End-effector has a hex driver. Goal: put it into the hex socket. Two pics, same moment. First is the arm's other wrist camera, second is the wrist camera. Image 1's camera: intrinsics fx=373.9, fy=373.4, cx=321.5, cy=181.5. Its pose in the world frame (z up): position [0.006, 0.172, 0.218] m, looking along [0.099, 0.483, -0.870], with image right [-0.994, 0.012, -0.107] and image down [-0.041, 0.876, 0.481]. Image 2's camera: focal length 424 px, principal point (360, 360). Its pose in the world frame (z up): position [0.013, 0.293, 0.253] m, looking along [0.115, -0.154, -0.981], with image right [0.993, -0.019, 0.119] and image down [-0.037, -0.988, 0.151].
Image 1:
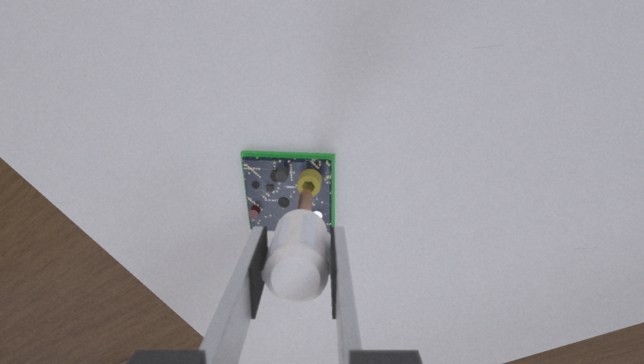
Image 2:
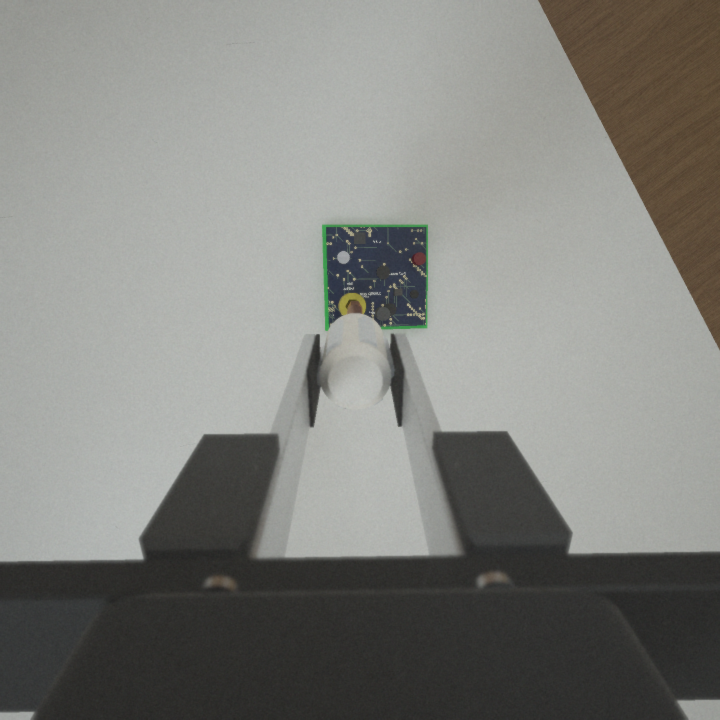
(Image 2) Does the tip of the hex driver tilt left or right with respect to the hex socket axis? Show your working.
Tip at (354, 307)
50 mm back along its center line: (355, 336)
If it were straight, that would be at (367, 310)
The difference has a component of 12.3 px left
At about 2.4 px/mm, that's 12.3 / 2.4 = 5.1 mm
Its rear end leans asin(5.1 / 50) = 6° that way, so its tip points right
=> Right
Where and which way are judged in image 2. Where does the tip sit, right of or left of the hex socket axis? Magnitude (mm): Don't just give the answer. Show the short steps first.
Tip at (354, 307), hex socket at (353, 306)
Gap along the axis ≈ 9.7 mm
Pushed straight in, it lands at (352, 306)
Its miss has a component of 0.1 px left
Scale that way ≈ 1.81 px/mm
Offset = 0.1 / 1.81 = 0.1 mm
=> 0.1 mm left
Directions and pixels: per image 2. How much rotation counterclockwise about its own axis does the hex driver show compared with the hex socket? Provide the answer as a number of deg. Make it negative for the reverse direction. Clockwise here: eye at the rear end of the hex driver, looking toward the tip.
0
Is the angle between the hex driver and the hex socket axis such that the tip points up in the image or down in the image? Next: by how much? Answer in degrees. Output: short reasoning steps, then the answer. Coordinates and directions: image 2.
Tip at (354, 307)
50 mm back along its center line: (355, 336)
If it were straight, that would be at (367, 310)
The difference has a component of 26.5 px down in the image
At about 2.42 px/mm, that's 26.5 / 2.42 = 11.0 mm
Its rear end leans asin(11.0 / 50) = 13° that way, so its tip points up in the image
=> 13° up
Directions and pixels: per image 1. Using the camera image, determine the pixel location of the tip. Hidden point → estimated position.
(306, 194)
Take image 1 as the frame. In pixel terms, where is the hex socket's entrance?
(308, 186)
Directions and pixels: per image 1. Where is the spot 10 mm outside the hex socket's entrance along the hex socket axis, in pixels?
(306, 195)
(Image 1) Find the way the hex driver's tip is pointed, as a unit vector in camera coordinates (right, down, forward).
[0.00, -0.28, 0.96]
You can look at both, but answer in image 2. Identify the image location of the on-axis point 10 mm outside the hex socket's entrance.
(355, 306)
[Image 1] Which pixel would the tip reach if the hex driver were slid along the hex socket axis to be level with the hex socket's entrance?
(308, 186)
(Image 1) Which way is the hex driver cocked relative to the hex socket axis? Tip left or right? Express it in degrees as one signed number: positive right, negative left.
-3
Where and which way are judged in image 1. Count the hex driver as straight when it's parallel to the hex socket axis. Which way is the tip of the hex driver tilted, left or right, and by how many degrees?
Left, 3 degrees
